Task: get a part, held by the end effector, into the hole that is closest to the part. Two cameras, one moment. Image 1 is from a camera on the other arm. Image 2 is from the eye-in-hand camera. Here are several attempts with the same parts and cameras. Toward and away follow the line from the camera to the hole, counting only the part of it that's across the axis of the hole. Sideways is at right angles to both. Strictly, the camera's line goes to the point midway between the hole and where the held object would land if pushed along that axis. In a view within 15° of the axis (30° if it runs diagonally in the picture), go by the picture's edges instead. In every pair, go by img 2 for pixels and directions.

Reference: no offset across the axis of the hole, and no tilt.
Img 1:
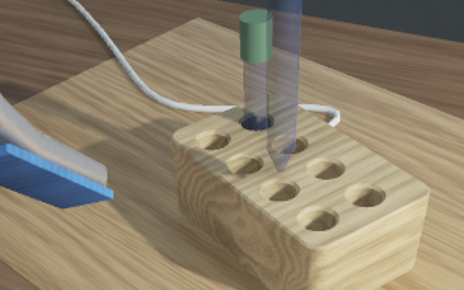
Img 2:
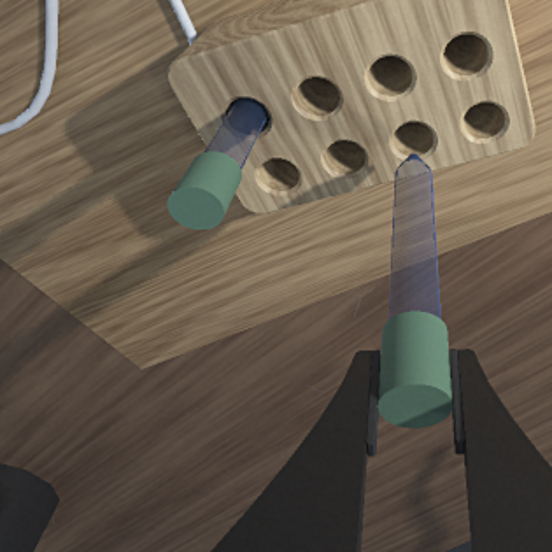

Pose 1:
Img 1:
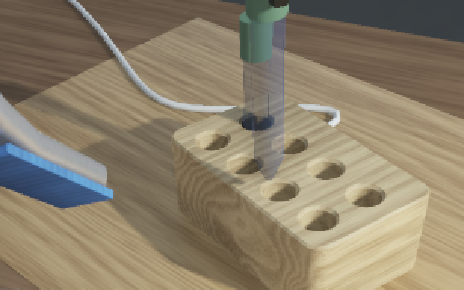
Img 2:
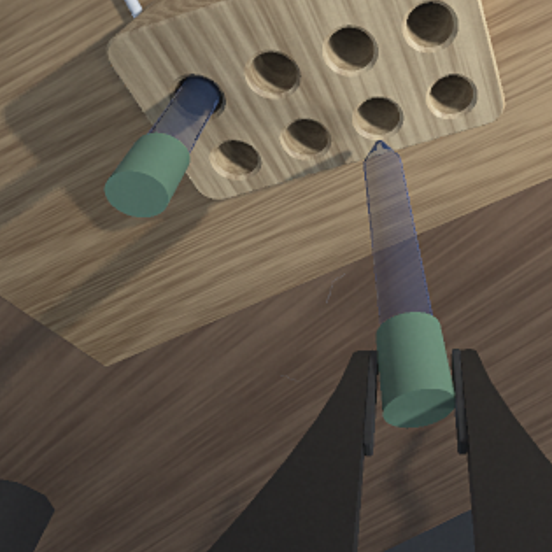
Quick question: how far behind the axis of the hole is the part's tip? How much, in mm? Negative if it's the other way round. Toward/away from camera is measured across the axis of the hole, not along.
4.8

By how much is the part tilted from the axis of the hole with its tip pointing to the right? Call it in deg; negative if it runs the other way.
-5.4

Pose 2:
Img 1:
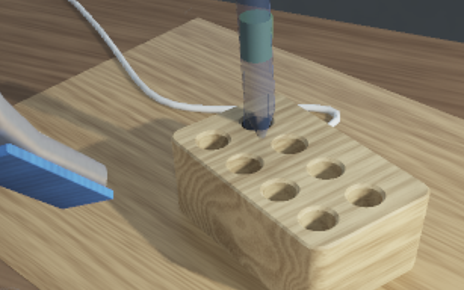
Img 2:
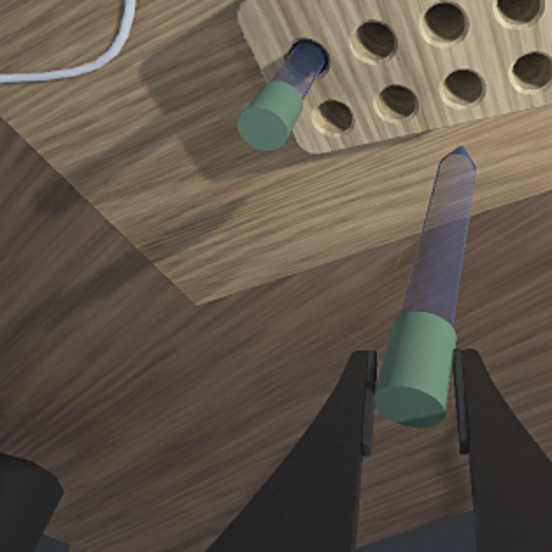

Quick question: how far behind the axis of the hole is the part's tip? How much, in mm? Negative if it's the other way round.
7.7

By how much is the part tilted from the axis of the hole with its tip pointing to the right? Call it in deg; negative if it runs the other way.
6.3

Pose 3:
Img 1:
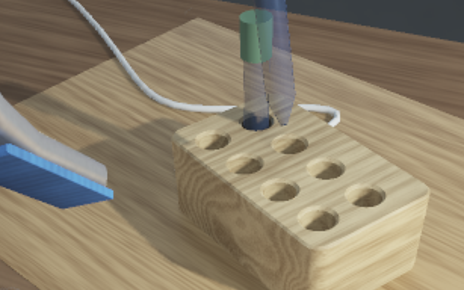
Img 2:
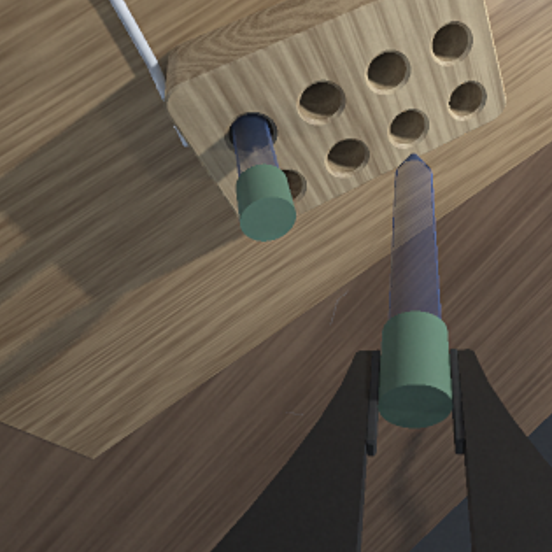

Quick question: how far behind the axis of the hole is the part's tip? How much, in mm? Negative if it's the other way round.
-6.6

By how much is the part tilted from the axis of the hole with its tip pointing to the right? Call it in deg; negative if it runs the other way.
18.4

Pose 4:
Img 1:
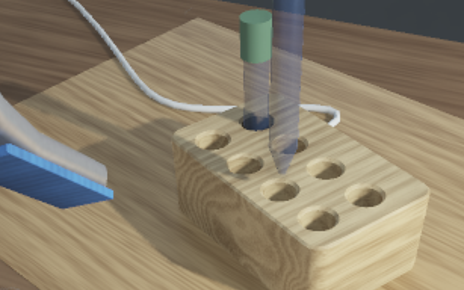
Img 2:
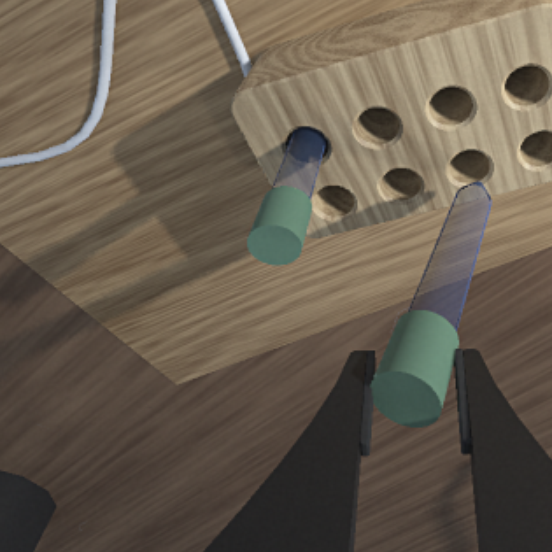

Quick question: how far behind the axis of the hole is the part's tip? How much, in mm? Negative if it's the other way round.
0.4

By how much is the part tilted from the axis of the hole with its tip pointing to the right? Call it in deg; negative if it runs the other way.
14.6

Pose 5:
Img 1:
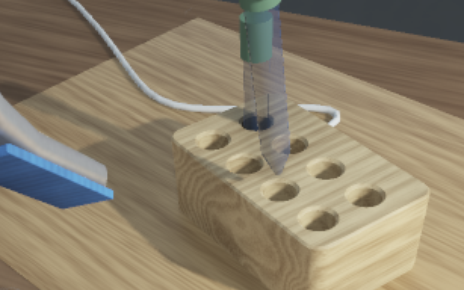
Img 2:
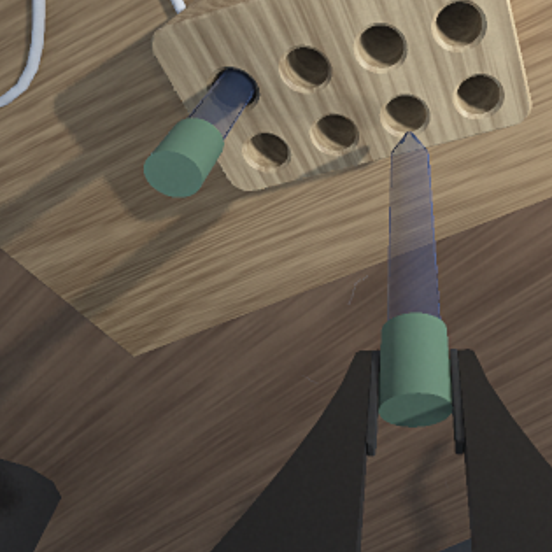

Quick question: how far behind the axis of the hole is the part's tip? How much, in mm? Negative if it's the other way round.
1.4

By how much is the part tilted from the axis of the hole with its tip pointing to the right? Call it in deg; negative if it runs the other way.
-2.2
